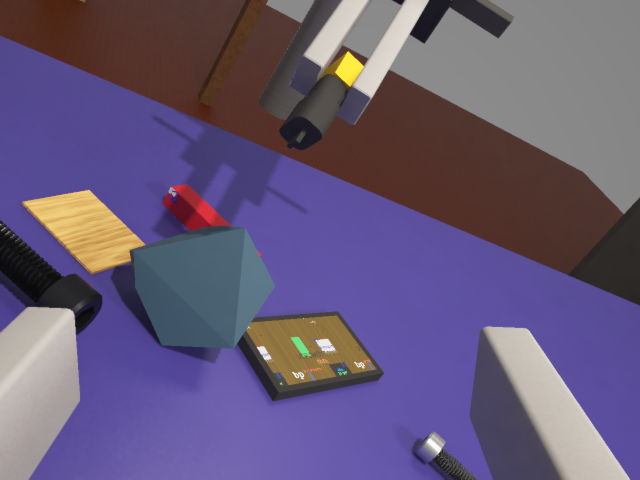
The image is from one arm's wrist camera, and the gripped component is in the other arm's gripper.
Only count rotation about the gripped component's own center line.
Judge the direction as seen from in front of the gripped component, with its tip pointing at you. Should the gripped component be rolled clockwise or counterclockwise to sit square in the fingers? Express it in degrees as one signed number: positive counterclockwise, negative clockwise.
16
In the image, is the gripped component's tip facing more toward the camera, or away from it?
toward
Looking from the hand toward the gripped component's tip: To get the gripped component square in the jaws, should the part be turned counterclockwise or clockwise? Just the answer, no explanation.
clockwise
